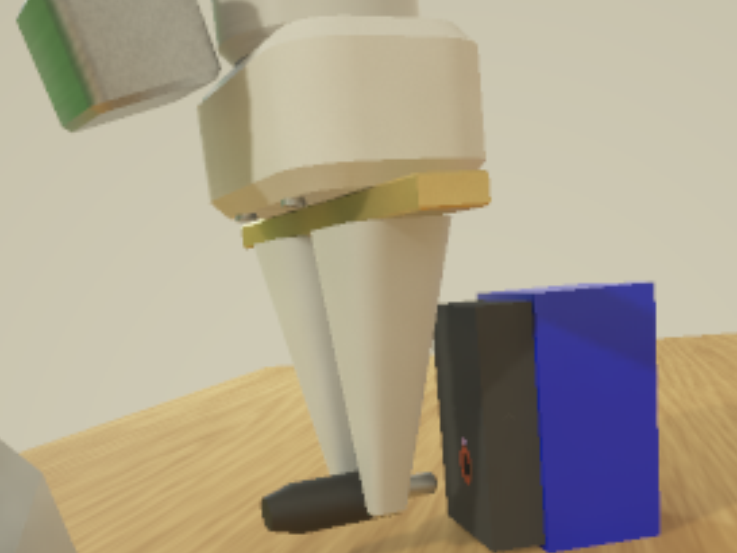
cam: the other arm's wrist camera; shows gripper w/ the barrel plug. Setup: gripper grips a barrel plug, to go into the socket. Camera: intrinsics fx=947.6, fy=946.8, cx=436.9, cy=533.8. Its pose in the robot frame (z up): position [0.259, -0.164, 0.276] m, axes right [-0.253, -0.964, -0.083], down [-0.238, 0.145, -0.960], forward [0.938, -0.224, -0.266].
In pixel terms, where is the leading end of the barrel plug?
(434, 481)
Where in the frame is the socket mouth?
(466, 464)
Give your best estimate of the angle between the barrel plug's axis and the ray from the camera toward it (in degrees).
65°
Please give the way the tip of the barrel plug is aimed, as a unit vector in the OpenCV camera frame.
[0.89, -0.20, 0.41]
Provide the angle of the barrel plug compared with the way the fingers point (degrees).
90°
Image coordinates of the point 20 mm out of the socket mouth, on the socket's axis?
(386, 475)
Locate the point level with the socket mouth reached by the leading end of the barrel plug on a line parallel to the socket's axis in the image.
(464, 477)
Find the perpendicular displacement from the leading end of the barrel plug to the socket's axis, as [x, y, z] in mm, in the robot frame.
[-2.0, 0.0, 3.5]
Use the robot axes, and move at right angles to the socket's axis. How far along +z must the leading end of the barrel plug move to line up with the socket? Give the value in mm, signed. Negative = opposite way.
3.5
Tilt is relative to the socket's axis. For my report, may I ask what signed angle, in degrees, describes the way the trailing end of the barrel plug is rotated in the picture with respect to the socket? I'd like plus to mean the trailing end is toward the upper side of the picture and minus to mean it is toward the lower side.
-3°
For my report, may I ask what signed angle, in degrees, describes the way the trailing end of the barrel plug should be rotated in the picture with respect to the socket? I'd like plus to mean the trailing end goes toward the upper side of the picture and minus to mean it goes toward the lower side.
+3°
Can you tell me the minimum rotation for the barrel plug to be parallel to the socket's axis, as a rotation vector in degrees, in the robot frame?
[0, 0, -12]
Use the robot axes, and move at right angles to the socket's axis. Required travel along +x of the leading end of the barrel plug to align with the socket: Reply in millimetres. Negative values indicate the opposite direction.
-2.0
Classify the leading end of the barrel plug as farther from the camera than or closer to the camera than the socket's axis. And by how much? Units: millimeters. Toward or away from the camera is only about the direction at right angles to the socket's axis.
Hard to tell from this view: probably between 6.0 mm closer and 5.0 mm farther. I'd look again from closer, or from another side.
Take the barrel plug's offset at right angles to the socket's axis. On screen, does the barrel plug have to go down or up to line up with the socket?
Up
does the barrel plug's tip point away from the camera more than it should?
yes
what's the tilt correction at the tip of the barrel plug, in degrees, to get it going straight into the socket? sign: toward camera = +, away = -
+12°
